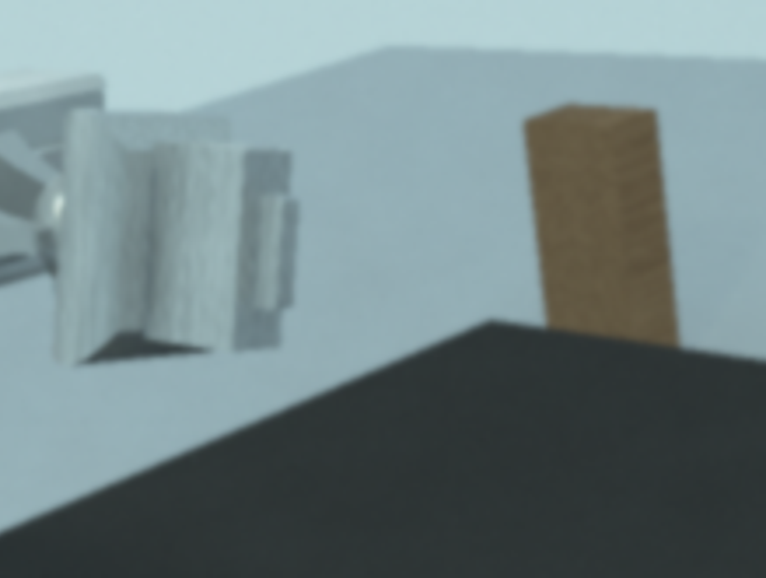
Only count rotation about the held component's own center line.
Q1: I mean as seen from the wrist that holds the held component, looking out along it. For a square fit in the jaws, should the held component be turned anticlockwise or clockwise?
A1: clockwise
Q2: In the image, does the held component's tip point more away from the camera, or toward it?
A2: toward
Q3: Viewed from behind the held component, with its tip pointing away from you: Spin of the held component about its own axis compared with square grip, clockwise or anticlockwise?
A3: anticlockwise
